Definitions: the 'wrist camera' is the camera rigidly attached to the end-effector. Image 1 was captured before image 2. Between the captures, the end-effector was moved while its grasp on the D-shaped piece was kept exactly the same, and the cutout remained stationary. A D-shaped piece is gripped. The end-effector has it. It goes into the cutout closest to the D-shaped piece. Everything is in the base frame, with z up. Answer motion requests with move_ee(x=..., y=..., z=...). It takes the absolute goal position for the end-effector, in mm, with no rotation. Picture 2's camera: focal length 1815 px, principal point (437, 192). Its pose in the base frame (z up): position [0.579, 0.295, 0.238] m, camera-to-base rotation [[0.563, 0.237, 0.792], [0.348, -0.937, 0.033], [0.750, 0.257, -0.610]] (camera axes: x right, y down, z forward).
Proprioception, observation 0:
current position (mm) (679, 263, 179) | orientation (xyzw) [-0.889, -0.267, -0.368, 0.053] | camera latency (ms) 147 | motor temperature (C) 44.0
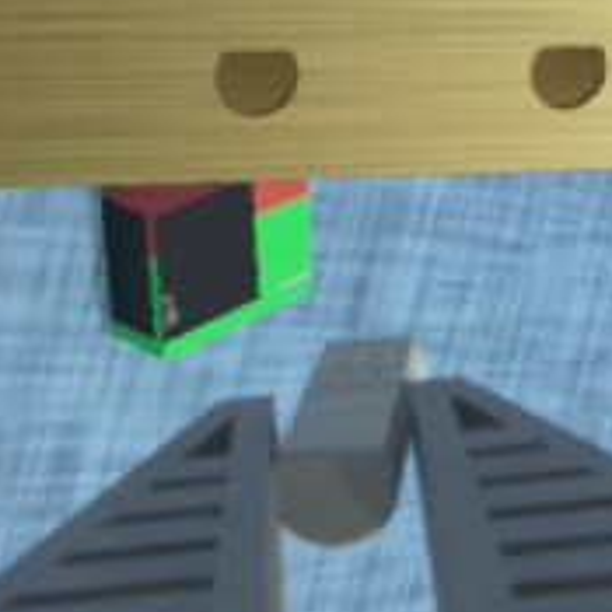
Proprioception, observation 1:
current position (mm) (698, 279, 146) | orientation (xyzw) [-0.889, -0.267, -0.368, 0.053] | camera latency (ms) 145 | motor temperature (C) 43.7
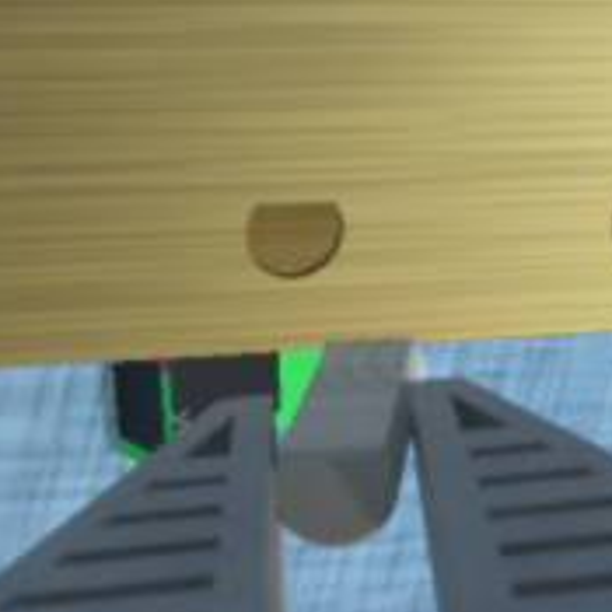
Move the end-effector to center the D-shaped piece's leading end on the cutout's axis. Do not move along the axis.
move_ee(x=699, y=278, z=146)
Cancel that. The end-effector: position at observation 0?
(679, 263, 179)
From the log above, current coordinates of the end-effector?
(698, 279, 146)
